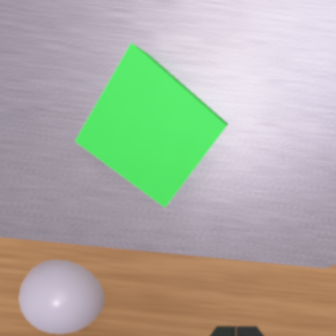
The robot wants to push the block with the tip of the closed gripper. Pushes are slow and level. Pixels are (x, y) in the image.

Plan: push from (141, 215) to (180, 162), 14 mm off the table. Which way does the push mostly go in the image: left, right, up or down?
up

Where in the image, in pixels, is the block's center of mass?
(156, 131)

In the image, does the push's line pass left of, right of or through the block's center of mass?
Right of it

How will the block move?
It slides, and turns counterclockwise by about 35° (seen from above).
